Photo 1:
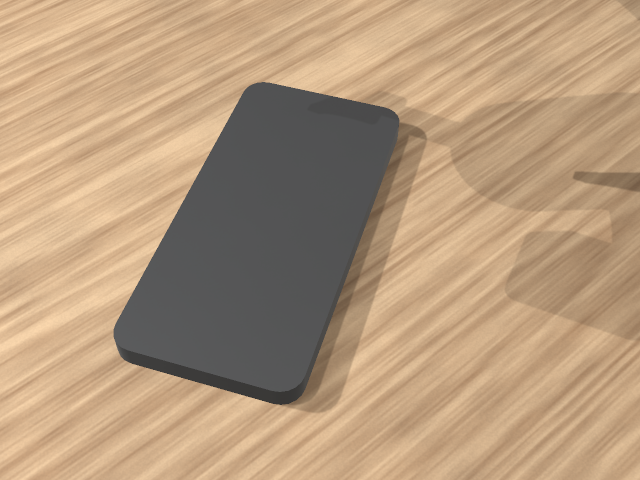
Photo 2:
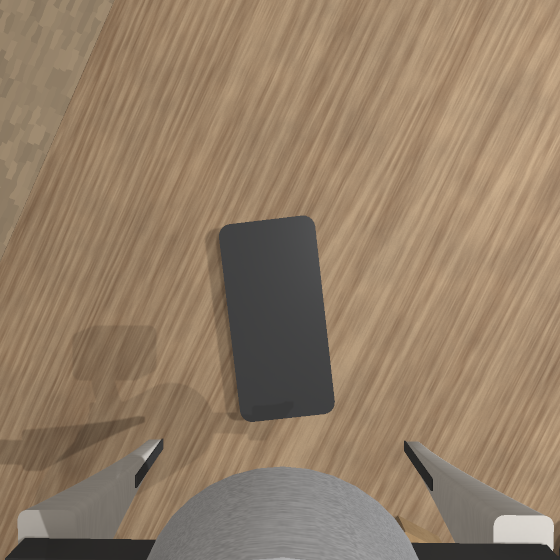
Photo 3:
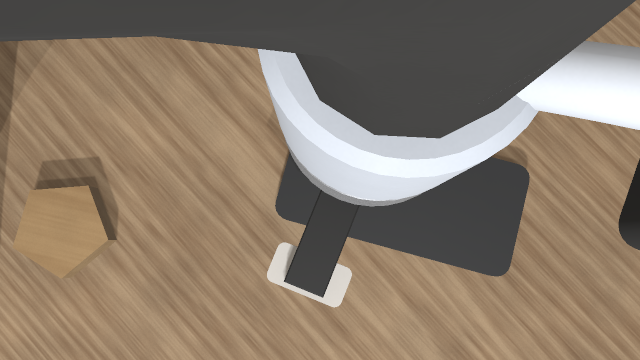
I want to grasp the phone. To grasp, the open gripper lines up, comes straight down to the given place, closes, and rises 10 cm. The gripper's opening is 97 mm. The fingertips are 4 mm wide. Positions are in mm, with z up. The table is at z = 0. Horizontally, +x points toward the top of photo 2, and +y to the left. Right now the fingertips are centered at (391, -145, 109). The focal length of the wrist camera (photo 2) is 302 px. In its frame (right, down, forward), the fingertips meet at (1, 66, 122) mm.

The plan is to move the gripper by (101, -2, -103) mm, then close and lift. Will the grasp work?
No

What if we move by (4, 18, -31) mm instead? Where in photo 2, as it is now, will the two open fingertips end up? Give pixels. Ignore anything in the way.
(152, 400) and (344, 401)

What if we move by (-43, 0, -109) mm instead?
(220, 417) and (346, 418)

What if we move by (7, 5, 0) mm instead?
(150, 426) and (391, 428)

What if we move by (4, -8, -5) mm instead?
(187, 426) and (418, 428)
